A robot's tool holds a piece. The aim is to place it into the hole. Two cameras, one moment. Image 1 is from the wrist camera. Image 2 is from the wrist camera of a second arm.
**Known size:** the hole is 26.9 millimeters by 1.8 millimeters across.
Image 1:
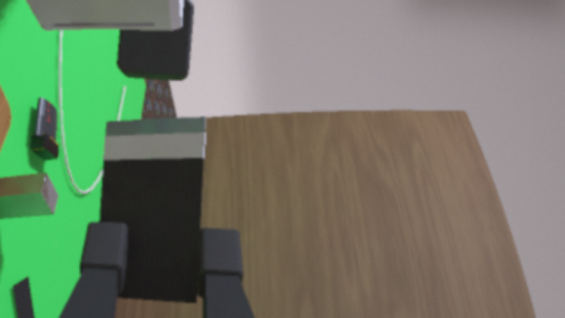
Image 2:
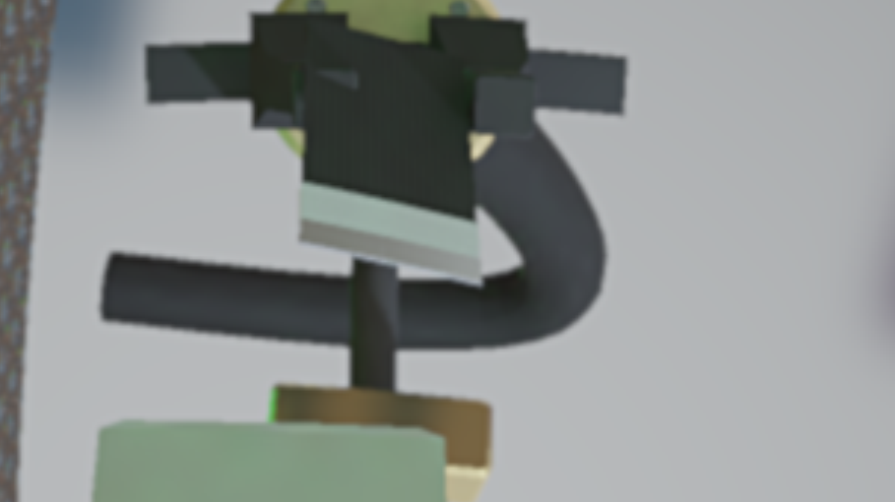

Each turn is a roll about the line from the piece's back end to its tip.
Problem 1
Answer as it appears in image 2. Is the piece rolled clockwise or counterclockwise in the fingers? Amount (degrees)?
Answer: Clockwise, 19°

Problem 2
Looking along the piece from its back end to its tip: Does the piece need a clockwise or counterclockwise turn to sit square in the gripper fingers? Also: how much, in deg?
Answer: Clockwise, 19°

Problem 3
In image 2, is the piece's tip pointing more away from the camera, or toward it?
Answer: Toward

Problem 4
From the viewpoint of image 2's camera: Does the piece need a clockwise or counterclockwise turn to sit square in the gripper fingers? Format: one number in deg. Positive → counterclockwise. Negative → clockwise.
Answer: 19
